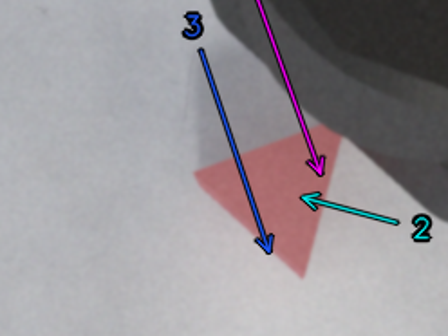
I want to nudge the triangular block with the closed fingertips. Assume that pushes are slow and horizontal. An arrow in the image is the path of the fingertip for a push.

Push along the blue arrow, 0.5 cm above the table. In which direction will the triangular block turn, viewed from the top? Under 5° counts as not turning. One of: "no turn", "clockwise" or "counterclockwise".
counterclockwise

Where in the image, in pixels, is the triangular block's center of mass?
(281, 193)

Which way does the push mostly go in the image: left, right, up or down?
down

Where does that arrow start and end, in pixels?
From (200, 50) to (268, 251)
